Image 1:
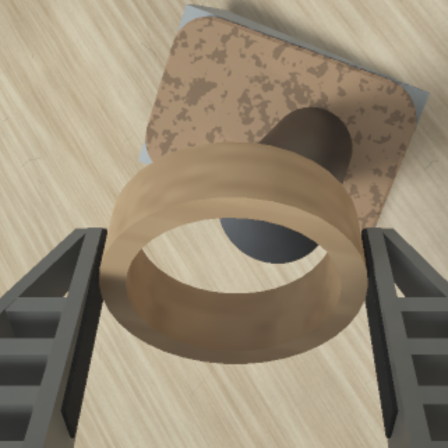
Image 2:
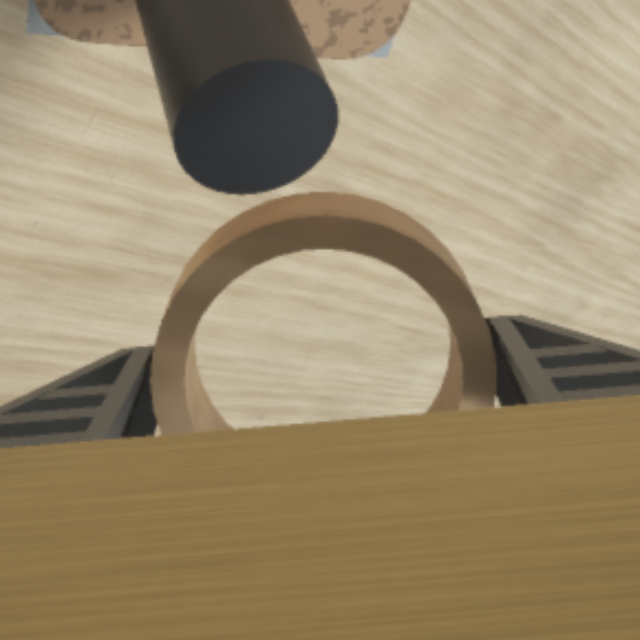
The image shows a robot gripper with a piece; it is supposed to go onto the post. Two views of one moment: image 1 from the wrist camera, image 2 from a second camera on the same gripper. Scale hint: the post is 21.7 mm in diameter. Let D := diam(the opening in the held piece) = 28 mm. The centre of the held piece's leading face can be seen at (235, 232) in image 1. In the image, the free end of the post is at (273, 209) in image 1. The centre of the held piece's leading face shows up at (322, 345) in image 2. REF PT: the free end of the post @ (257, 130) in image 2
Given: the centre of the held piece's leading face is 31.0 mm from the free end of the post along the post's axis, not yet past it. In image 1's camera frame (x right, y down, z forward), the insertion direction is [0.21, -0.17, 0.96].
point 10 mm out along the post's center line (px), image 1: (262, 226)
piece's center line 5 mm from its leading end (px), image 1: (234, 260)
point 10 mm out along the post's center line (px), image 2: (275, 180)
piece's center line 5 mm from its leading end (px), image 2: (323, 363)
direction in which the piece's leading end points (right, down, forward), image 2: [0.00, -0.19, 0.98]
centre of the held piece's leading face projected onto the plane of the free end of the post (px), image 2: (259, 166)
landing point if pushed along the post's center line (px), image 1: (275, 177)

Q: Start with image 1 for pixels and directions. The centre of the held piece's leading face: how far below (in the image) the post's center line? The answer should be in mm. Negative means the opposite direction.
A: -6

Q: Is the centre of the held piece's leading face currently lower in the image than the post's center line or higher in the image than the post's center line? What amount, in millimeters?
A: higher, 6 mm

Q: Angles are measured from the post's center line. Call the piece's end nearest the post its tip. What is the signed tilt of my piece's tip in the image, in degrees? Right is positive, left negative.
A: -11°

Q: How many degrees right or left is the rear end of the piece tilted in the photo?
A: 11° right.

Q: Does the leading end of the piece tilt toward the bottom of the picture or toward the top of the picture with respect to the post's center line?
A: up
